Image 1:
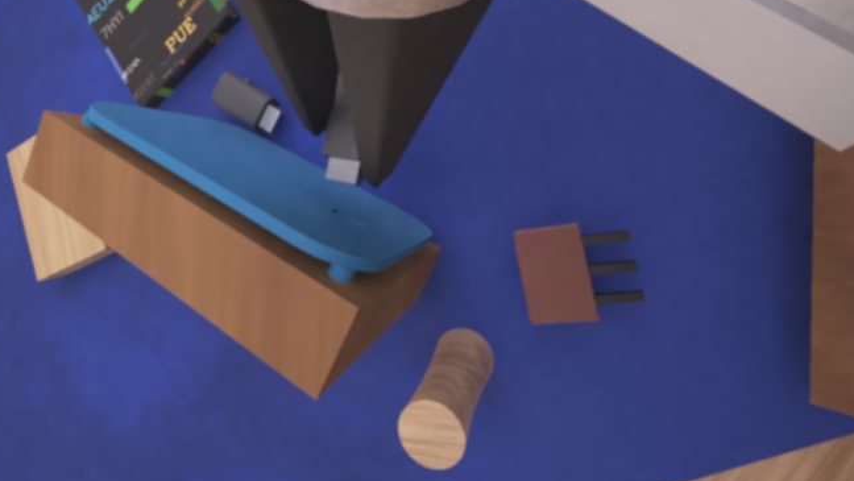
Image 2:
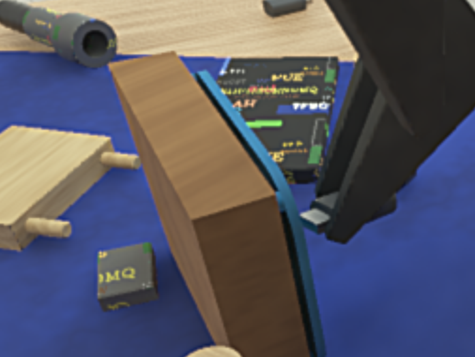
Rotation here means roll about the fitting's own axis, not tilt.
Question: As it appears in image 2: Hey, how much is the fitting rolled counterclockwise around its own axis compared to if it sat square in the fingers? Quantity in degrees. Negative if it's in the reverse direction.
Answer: 11

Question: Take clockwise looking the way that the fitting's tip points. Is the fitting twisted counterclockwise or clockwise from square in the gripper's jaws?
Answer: clockwise

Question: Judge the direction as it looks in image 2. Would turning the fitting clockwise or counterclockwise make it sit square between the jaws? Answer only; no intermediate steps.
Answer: clockwise
